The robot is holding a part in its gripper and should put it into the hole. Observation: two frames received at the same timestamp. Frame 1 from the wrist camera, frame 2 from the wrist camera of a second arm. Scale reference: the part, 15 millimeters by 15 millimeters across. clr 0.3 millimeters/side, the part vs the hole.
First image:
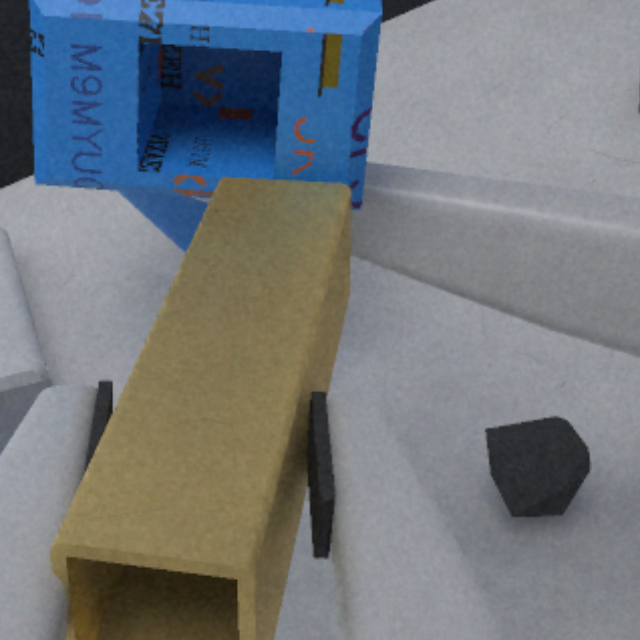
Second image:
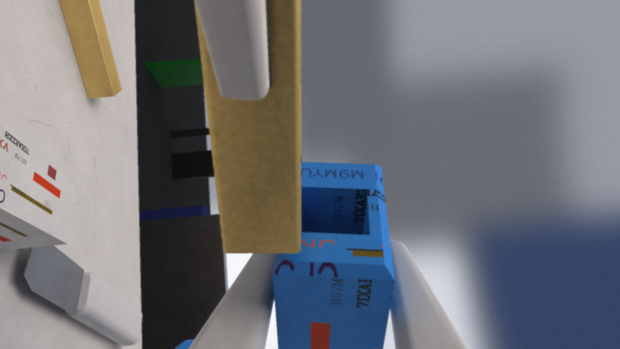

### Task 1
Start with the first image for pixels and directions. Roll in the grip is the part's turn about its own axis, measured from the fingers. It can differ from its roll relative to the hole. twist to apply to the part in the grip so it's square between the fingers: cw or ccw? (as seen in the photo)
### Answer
cw
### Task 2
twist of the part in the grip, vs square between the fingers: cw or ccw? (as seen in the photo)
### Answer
ccw
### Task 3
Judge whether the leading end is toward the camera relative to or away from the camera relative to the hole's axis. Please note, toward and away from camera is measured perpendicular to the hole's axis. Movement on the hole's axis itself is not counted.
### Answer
away
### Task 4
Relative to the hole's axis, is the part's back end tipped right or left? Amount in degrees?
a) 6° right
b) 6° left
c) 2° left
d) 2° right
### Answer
b
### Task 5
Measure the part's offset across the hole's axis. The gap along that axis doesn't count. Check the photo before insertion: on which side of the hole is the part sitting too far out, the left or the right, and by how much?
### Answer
The right, 10.9 mm
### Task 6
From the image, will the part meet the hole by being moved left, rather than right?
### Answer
Yes
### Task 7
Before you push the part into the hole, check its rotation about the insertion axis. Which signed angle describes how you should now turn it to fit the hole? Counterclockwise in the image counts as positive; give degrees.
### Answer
-4°
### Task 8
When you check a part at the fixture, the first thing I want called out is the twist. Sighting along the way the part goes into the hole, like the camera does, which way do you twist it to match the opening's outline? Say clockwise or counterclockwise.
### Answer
clockwise
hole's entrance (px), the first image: x=207, y=113
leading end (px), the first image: x=284, y=239
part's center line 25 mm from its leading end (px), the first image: x=244, y=360
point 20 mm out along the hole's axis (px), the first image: x=186, y=195
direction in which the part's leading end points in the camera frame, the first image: [0.25, -0.46, 0.85]
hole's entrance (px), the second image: x=333, y=209
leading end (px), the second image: x=264, y=229
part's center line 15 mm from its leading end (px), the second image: x=261, y=165
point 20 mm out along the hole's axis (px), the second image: x=336, y=132
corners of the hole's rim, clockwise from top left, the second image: x=301, y=186, x=367, y=189, x=370, y=235, x=296, y=231
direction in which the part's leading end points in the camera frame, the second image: [-0.01, 0.87, 0.50]
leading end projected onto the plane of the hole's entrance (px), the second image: x=265, y=236
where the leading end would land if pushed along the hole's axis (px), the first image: x=285, y=231
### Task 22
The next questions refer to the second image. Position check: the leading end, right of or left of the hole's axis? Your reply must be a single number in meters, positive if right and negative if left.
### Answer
-0.0149
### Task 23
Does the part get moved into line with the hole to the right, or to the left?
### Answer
right
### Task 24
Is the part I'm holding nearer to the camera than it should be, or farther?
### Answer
It's nearer than it should be.
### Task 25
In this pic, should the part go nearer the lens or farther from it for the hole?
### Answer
Farther
